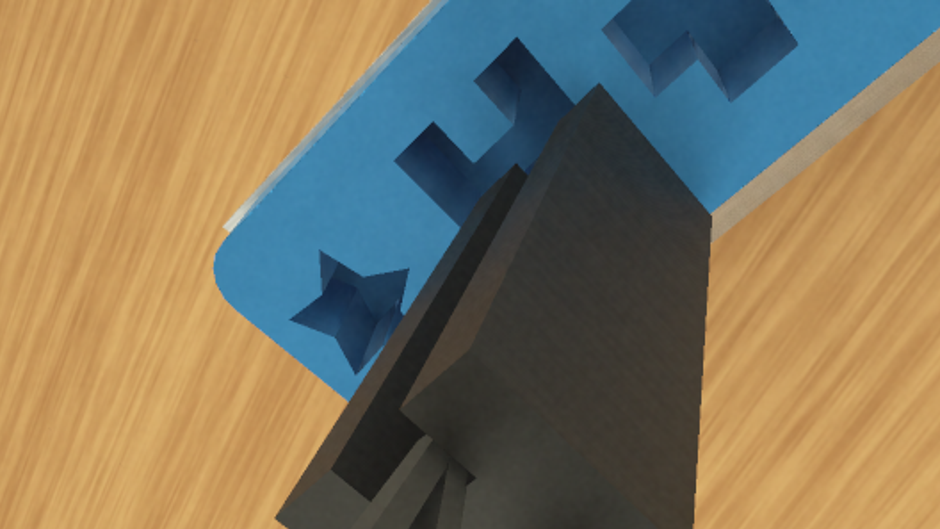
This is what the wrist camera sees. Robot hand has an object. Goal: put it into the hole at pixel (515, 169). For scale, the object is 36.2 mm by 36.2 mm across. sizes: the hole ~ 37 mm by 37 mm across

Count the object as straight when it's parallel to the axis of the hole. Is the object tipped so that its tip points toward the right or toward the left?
Its tip points toward the right.
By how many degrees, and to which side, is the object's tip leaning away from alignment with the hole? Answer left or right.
7 degrees, right
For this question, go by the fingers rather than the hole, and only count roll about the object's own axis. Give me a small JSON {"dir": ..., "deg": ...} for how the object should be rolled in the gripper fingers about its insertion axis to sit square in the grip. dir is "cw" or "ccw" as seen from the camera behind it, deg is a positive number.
{"dir": "cw", "deg": 5}
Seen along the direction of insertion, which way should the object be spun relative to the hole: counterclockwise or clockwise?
It should be spun clockwise.
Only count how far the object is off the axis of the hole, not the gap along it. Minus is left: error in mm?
17.9 mm
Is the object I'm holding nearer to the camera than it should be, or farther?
It's farther than it should be.
